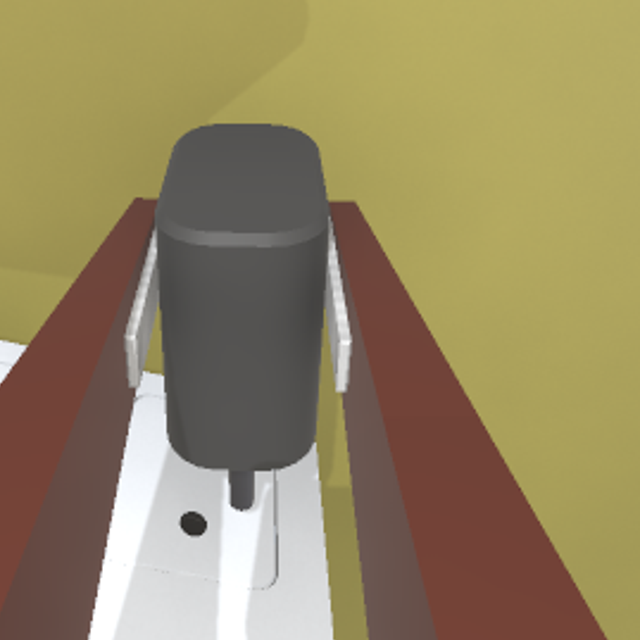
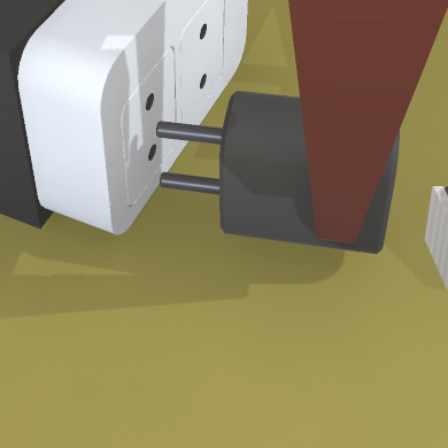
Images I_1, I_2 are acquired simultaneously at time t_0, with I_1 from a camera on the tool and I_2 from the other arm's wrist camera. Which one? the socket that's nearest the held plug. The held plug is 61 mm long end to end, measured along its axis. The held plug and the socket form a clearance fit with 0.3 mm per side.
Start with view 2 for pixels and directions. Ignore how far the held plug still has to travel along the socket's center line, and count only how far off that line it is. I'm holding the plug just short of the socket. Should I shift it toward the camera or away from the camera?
I should shift it away from the camera.
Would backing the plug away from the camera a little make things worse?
No
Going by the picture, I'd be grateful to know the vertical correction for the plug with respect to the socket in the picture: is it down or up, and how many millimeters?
Up, 6.3 mm
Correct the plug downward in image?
No
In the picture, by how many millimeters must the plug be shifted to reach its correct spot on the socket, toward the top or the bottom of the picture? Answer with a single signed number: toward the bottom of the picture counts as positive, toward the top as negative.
-6.3 mm
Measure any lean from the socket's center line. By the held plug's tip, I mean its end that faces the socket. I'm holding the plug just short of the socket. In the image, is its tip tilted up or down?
Down
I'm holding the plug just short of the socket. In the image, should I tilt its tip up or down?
Up
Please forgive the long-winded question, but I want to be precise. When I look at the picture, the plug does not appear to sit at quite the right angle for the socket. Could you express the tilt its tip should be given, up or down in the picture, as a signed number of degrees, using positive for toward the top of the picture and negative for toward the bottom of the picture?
+11°
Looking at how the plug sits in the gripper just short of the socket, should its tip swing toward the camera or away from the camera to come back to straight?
Its tip should swing 9° away from the camera.
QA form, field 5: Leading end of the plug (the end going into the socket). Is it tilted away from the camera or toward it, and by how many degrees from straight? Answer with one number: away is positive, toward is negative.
-9°
